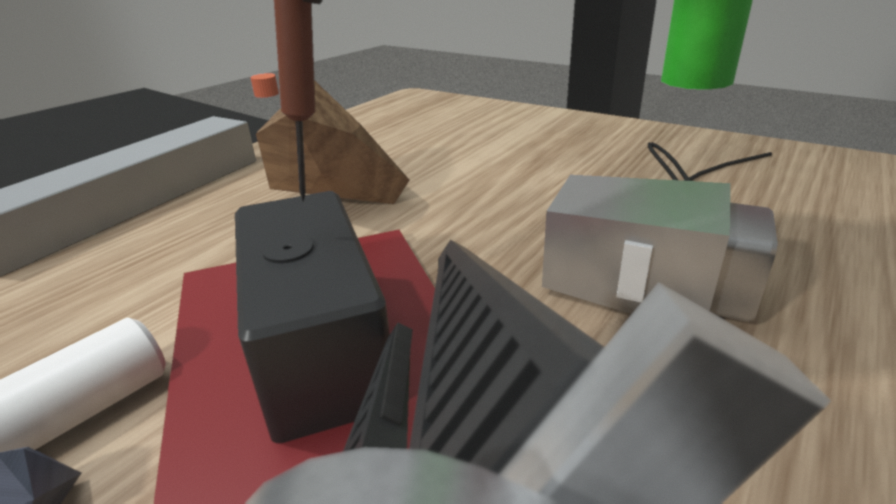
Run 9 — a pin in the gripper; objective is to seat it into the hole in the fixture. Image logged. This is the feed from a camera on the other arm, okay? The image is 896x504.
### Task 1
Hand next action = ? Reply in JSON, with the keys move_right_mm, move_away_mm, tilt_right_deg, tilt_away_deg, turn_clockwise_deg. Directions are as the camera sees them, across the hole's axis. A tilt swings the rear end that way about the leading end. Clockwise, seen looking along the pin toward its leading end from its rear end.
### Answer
{"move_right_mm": -7.0, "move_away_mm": -6.3, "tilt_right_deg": -7, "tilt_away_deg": 0, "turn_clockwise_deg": 0}

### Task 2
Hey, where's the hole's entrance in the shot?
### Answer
(287, 247)

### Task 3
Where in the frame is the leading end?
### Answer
(303, 201)

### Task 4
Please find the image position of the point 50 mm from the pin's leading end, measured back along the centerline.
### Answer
(293, 16)

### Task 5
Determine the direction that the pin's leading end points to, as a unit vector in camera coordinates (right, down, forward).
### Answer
[-0.08, 0.88, 0.47]

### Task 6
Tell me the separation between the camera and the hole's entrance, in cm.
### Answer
16.1 cm

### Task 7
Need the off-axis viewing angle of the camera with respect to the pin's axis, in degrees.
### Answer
67 degrees

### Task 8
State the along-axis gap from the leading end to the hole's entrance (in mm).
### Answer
10.4 mm

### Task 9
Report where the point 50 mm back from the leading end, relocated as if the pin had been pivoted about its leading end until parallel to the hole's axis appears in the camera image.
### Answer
(266, 16)

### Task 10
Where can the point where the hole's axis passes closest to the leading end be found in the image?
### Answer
(280, 214)

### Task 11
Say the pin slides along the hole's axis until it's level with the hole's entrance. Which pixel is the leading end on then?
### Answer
(309, 232)
